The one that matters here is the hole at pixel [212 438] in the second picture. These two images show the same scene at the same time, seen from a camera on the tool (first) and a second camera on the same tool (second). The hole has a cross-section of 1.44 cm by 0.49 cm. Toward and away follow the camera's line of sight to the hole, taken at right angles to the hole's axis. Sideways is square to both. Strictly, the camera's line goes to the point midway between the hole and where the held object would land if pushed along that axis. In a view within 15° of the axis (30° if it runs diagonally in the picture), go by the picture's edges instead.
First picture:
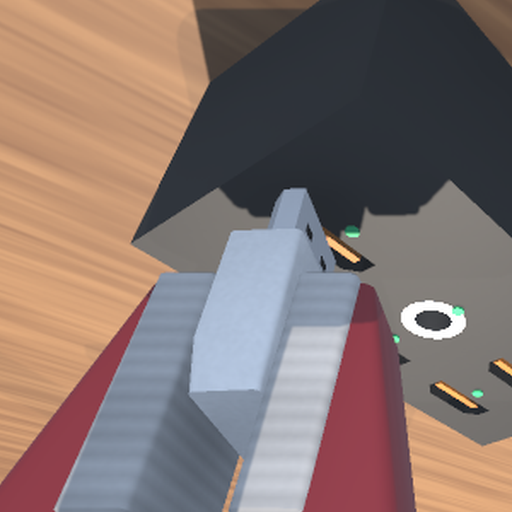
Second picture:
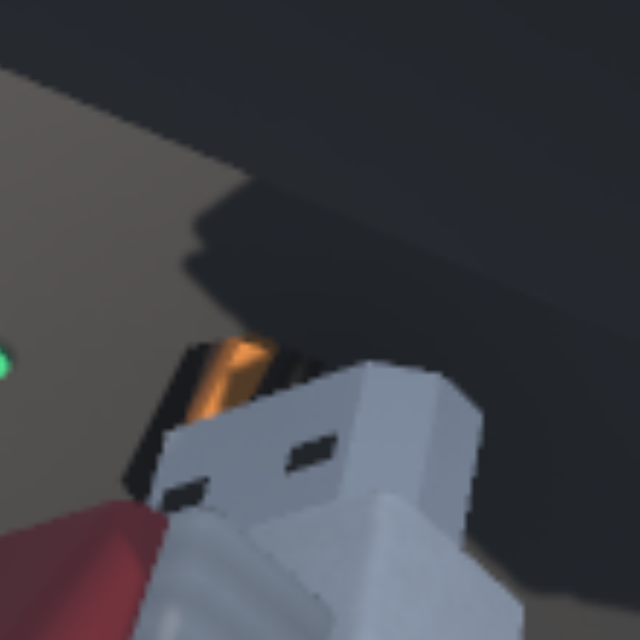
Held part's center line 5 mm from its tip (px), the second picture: (283, 522)
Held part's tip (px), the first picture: (305, 226)
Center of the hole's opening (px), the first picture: (326, 244)
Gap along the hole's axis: 2 mm
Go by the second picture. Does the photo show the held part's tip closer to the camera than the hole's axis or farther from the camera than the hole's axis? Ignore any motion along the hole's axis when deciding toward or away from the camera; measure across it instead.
Closer
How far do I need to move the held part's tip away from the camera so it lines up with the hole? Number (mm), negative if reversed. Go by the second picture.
+5
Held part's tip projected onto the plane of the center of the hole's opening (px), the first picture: (308, 215)
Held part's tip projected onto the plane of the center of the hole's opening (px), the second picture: (315, 388)
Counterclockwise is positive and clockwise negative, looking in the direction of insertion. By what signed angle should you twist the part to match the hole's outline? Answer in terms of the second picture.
+33°
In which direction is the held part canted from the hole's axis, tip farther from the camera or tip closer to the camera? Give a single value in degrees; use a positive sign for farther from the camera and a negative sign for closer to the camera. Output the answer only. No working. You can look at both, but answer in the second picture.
0
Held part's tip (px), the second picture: (305, 426)
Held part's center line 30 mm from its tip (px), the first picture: (252, 424)
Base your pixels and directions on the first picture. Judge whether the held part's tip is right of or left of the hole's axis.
Left
